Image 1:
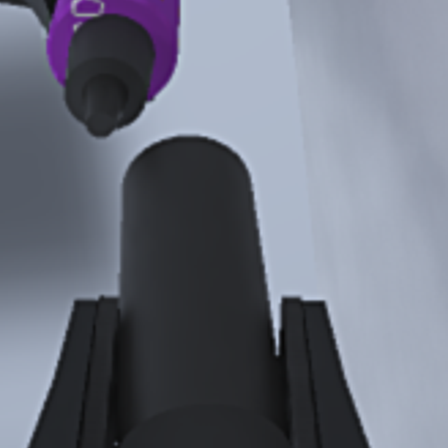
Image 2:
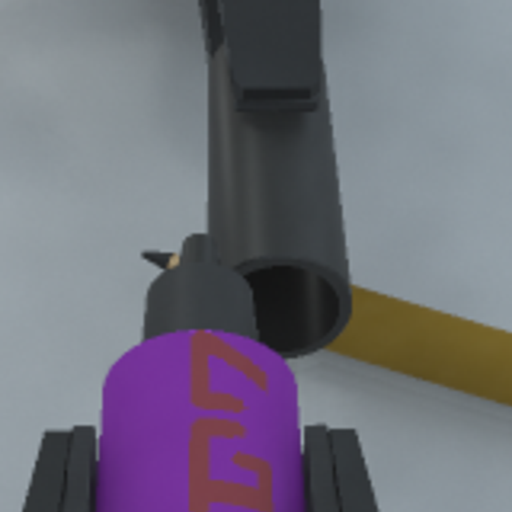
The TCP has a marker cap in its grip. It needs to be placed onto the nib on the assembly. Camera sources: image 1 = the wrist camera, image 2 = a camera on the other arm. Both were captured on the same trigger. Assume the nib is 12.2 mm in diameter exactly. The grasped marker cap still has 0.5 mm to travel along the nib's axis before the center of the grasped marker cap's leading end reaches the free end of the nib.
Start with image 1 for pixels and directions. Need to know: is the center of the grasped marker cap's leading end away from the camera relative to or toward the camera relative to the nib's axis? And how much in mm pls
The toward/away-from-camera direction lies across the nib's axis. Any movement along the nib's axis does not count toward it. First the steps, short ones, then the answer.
Image 1: leading end at [186, 189], nib at [100, 125]
Image 2: leading end at [279, 310], nib at [199, 245]
Let g be the gap along the axis, d the offset away from image 1's camera, and s the offset to the right in image 1
s ≈ 11.6 mm
In image 1 it looks 6.4 mm out along the axis: 0.5 g + 0.86 d - 0.07 s = 6.4
In image 2 it looks -7.5 mm out along the axis: 0.69 g + 0.07 d - 0.72 s = -7.5
Solving: g = 0.4 mm, d = 8.1 mm
Answer: 8.1 mm away
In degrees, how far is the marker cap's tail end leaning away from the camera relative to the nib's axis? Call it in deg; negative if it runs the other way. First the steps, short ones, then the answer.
If it were straight, the marker cap would be seen about 33° from end-on
It's seen about 34° from end-on
Its tail end leans 34 - 33 = 1° away from the camera, so its leading end points toward the camera
Answer: 1
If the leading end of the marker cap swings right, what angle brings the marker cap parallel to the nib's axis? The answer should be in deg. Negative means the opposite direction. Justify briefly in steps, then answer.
Leading end at [186, 189]
30 mm back along its center line: [196, 342]
If it were straight, that would be at [183, 340]
The difference has a component of 13.2 px right
At about 9.45 px/mm, that's 13.2 / 9.45 = 1.4 mm
Its tail end leans asin(1.4 / 30) = 3° that way, so its leading end points left
Answer: 3
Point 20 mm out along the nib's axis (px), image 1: [86, 214]
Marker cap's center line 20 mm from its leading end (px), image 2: [273, 200]
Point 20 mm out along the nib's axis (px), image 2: [198, 130]
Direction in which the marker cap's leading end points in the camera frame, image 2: [-0.01, 0.50, -0.86]
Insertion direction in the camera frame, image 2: [0.00, 0.54, -0.84]
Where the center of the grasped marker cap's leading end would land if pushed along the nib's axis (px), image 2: [279, 313]
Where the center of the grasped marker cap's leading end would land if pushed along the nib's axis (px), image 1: [187, 187]
